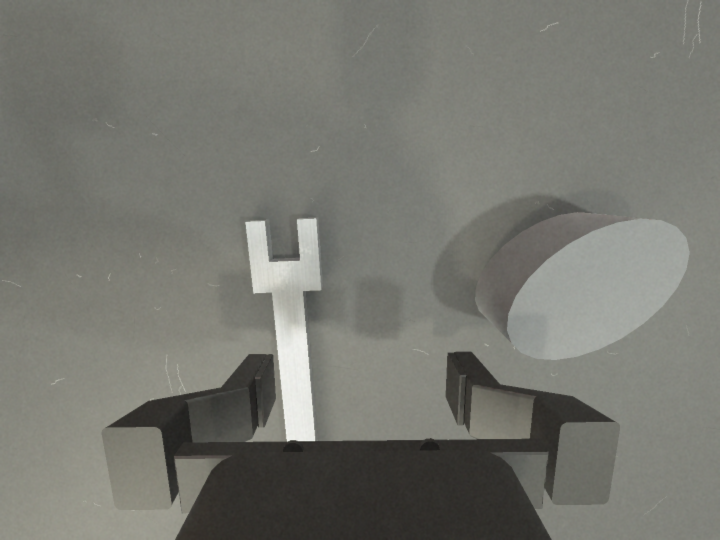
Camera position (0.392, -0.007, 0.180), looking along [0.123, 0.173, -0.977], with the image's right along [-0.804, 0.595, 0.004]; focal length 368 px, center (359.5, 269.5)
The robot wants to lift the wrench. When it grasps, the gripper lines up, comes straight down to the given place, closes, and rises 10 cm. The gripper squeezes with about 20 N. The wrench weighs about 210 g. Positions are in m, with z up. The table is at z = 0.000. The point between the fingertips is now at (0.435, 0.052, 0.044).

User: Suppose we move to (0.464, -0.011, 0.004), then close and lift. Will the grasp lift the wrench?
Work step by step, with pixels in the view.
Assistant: Open fingertips: (165, 274) and (306, 272)
Their height above the table: 0.004 m
Way in: a finger hits the wrench at (306, 290).
Answer: No

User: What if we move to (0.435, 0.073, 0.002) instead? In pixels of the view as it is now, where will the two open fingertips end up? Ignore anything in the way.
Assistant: (318, 366) and (449, 364)
